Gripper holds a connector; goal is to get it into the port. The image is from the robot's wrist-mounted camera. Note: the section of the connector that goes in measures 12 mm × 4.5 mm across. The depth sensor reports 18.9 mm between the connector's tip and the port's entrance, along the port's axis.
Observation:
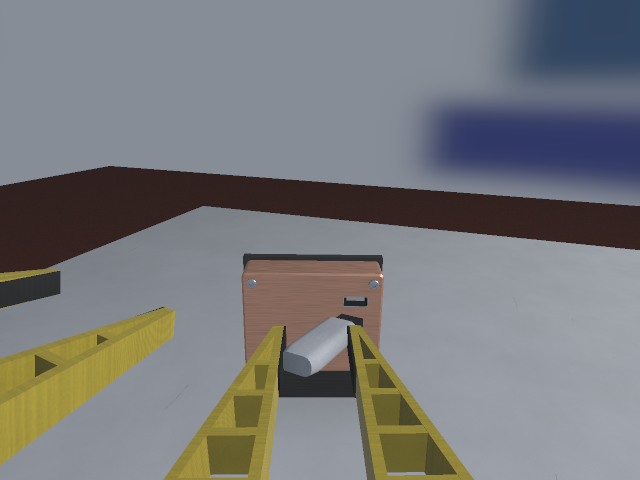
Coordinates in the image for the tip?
(352, 320)

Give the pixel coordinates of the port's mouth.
(355, 301)

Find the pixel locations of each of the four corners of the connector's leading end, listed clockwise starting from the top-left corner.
(341, 313), (363, 318), (363, 326), (341, 321)

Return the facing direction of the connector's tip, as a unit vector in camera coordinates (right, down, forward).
[0.49, -0.17, 0.85]

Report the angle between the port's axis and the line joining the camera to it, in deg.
27°

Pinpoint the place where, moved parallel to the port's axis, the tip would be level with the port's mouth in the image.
(349, 302)

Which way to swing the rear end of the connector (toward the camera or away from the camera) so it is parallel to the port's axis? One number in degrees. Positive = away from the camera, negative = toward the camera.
13

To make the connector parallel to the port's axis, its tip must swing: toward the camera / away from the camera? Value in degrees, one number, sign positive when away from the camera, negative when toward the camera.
-13

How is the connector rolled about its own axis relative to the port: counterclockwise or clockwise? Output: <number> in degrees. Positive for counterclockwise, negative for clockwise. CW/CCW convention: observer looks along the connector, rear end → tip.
1

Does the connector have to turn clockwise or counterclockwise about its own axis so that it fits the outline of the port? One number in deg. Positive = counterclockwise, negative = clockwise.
-1

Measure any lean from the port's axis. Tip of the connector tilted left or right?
Right

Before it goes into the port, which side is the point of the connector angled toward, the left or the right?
It's angled toward the right.
